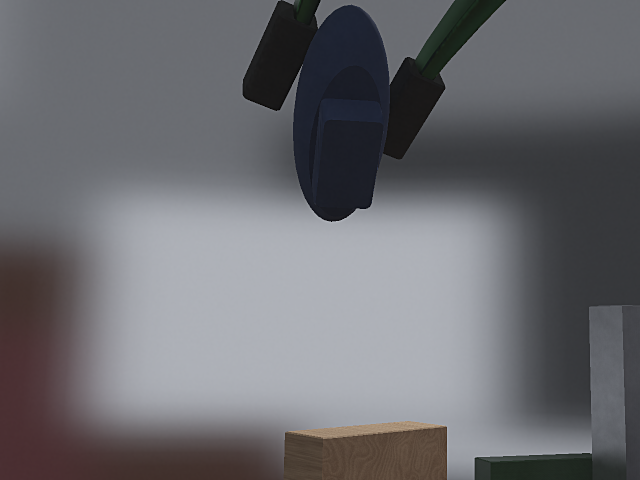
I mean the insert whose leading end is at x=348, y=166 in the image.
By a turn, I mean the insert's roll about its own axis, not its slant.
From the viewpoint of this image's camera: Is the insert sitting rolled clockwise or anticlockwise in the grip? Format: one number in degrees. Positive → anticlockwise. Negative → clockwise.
20
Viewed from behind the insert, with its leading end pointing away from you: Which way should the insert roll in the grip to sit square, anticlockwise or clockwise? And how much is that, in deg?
Anticlockwise, 20 degrees
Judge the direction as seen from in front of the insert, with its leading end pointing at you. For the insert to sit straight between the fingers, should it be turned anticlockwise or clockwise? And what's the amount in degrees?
Clockwise, 20 degrees
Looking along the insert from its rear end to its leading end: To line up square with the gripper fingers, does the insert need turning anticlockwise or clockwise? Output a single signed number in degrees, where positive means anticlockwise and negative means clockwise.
20
